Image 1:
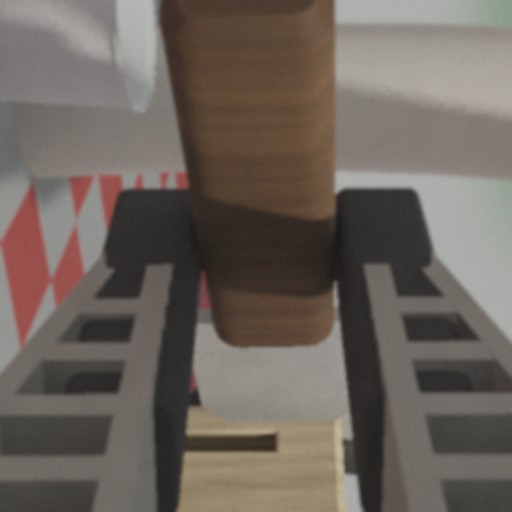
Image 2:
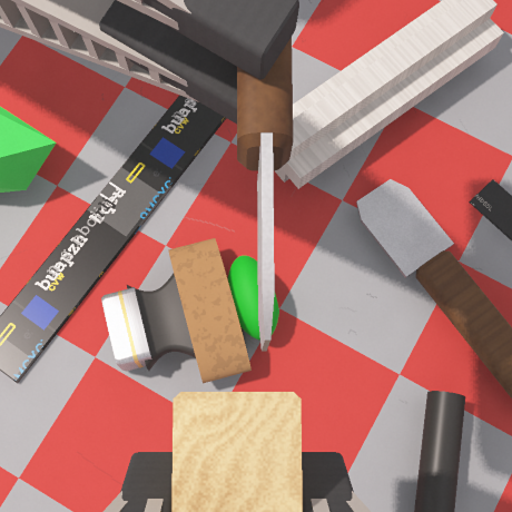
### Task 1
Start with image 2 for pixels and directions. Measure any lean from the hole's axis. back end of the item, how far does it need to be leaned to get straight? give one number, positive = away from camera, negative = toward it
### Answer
-2°

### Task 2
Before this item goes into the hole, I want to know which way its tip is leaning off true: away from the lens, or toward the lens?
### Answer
Toward the lens

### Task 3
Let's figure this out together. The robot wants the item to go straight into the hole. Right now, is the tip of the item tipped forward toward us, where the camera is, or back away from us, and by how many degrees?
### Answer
Forward toward us, 2 degrees.

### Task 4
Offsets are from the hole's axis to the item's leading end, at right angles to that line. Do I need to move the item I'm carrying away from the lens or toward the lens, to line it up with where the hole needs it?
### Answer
I need to move it away from the lens.

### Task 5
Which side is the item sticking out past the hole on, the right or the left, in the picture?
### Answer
right
